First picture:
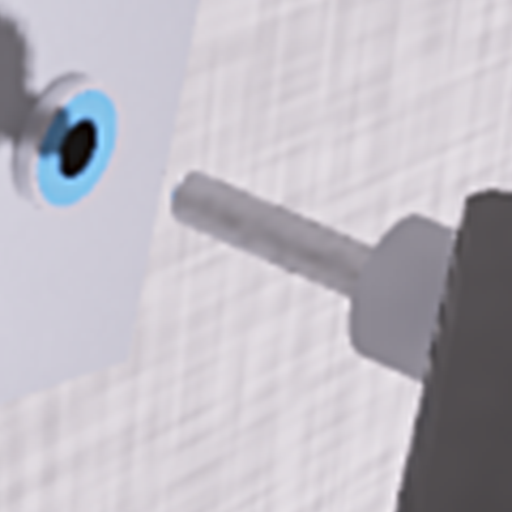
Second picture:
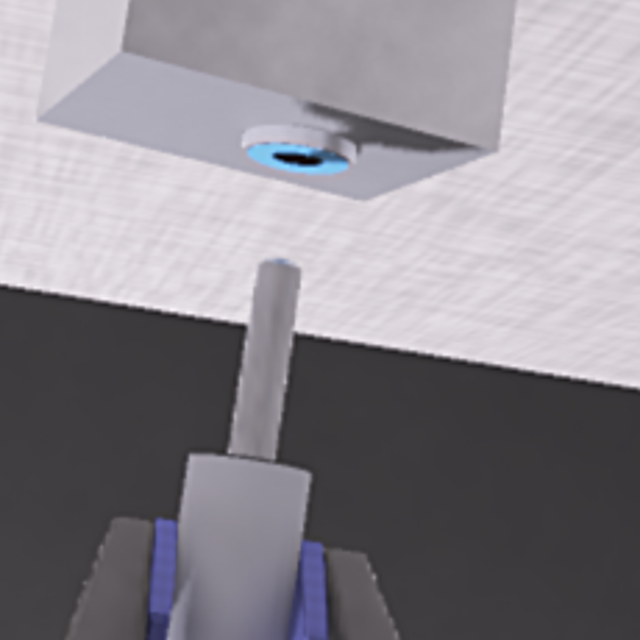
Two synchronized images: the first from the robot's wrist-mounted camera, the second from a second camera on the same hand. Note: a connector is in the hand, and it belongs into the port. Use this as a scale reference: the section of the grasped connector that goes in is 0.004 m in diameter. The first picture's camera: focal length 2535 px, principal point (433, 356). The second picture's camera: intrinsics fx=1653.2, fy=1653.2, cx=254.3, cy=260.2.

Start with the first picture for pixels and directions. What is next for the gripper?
It's lined up and straight, so guide it straight in.
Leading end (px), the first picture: (181, 193)
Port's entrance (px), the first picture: (77, 148)
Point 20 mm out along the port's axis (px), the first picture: (302, 245)
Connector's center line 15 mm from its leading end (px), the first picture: (355, 269)
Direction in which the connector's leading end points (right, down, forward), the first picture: [-0.83, -0.37, 0.41]
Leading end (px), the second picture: (281, 261)
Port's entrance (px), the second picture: (297, 158)
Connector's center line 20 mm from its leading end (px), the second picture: (246, 488)
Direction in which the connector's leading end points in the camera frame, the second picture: [0.15, -0.97, 0.20]
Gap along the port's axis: 9 mm
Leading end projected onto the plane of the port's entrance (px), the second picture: (295, 158)
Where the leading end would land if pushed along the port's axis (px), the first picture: (79, 149)
